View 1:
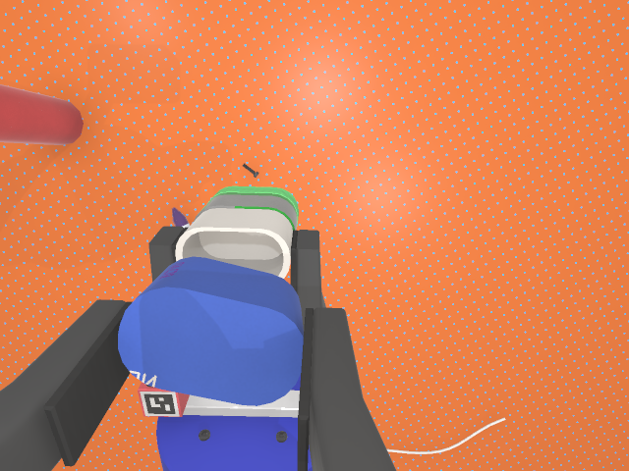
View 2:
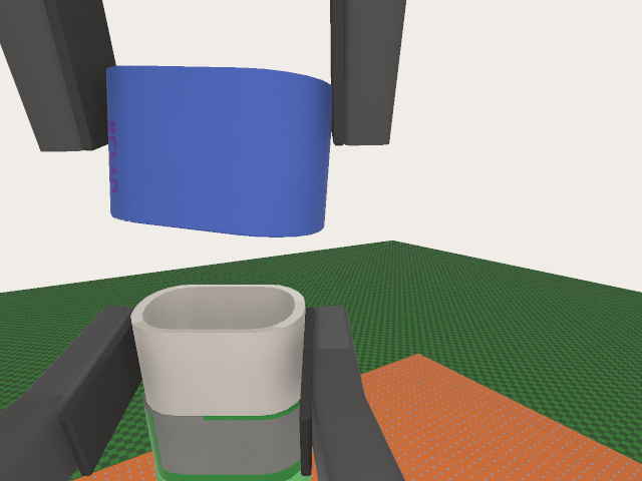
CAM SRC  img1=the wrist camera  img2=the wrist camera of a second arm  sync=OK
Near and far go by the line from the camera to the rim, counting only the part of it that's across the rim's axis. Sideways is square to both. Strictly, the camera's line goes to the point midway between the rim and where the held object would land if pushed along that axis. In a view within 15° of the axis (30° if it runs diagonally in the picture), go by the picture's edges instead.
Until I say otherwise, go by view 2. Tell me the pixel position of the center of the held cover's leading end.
[219, 220]
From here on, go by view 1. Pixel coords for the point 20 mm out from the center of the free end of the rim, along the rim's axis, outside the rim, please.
[220, 284]
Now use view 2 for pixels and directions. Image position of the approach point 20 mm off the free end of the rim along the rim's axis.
[213, 227]
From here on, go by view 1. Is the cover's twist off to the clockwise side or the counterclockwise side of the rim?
clockwise
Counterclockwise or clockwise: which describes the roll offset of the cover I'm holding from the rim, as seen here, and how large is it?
Clockwise, 14°.
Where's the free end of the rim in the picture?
[233, 258]
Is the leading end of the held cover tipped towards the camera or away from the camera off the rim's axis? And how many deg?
away, 10°
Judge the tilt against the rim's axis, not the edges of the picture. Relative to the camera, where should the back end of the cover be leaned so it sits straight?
Away from the camera
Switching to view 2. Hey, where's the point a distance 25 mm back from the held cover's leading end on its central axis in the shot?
[222, 94]
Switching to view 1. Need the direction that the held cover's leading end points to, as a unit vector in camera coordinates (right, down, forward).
[-0.08, -0.20, 0.98]
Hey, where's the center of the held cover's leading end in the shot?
[229, 305]
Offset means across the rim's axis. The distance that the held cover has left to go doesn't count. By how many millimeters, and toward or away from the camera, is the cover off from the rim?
3.7 mm away from the camera.
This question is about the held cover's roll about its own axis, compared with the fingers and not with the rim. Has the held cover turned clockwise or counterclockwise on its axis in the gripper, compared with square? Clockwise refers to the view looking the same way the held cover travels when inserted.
clockwise
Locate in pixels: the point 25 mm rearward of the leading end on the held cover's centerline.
[215, 344]
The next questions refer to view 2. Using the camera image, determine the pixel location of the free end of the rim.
[220, 305]
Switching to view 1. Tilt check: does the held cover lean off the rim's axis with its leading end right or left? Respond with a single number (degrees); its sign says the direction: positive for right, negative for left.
0
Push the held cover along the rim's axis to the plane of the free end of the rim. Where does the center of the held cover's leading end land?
[242, 271]
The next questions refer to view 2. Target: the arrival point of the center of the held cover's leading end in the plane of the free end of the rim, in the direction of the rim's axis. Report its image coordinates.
[228, 317]
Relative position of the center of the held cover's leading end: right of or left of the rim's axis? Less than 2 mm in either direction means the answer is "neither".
neither
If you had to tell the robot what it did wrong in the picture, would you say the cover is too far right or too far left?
I'd say it's too far right.
